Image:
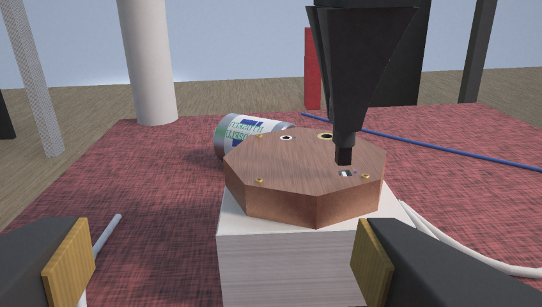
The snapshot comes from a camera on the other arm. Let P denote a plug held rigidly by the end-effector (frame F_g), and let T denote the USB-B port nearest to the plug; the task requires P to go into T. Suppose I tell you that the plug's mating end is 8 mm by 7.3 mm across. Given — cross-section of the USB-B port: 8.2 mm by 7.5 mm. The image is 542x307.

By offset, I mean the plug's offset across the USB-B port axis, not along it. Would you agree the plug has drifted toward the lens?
Yes
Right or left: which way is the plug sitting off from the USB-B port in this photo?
left
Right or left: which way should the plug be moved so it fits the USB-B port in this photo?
right
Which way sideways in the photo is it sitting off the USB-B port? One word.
left
